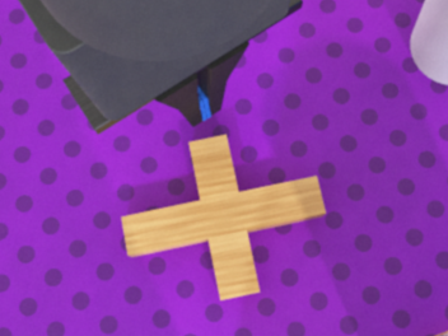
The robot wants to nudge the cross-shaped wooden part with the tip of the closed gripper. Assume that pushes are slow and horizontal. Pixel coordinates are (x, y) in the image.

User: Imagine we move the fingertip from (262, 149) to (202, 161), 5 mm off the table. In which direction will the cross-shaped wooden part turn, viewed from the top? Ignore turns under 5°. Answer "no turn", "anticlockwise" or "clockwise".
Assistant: anticlockwise
